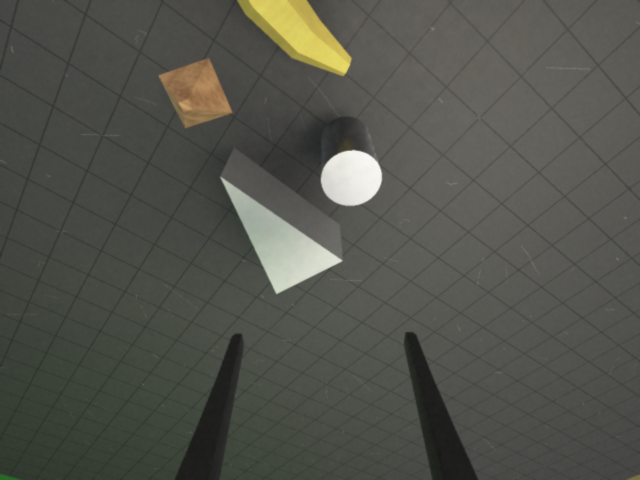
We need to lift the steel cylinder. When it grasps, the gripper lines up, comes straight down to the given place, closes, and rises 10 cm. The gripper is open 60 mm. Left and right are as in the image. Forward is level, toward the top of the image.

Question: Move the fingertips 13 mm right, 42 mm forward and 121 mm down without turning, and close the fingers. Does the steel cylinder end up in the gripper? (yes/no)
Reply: no

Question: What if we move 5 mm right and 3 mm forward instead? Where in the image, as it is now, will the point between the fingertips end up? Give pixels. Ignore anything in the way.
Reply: (338, 333)

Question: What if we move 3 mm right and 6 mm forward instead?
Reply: (331, 328)

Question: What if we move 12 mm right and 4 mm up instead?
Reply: (356, 346)

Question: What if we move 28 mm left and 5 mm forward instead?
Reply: (247, 328)

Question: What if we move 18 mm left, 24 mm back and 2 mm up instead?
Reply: (278, 382)

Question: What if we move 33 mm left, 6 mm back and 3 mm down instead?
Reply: (239, 343)

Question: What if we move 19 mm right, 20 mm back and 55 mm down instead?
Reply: (359, 281)
